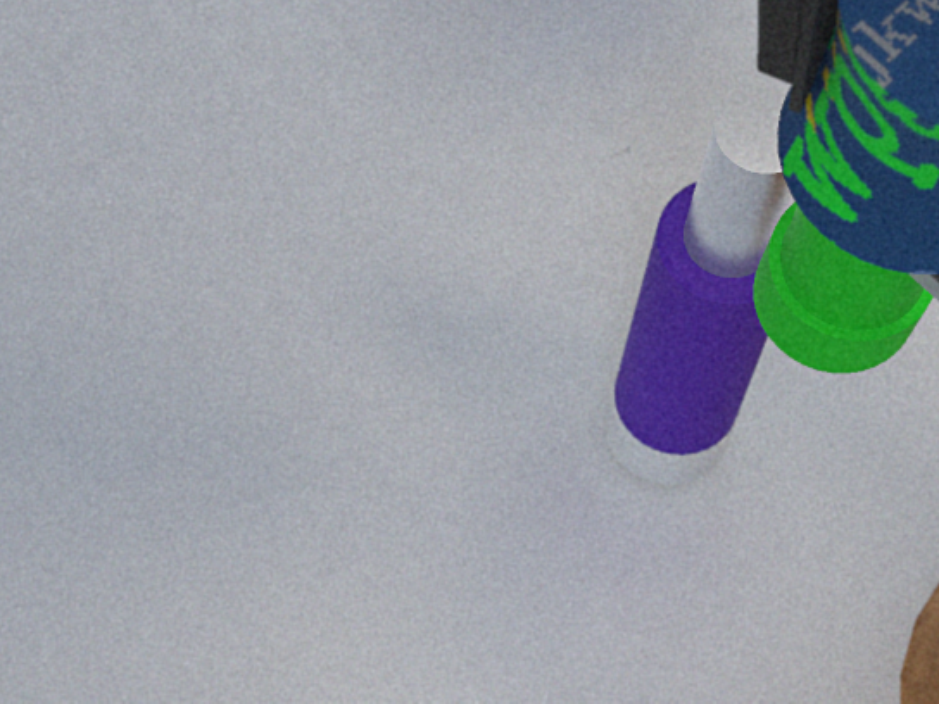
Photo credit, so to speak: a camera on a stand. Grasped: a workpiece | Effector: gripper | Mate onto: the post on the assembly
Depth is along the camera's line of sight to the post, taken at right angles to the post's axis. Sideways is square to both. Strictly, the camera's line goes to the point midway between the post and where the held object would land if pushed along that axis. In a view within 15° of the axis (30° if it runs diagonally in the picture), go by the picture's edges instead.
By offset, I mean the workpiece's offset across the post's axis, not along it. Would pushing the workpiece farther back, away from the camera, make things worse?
No
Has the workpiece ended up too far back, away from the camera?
No
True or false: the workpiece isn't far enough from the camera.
True
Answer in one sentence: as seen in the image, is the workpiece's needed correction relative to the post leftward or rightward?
Its needed correction is leftward.
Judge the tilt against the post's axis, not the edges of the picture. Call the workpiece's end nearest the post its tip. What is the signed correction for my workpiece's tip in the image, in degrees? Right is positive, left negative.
2°
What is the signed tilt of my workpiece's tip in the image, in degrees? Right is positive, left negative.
-2°
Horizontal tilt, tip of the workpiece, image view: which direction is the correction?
Right
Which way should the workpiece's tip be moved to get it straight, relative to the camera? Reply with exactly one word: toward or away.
toward
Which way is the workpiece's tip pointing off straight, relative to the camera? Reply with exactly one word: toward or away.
away
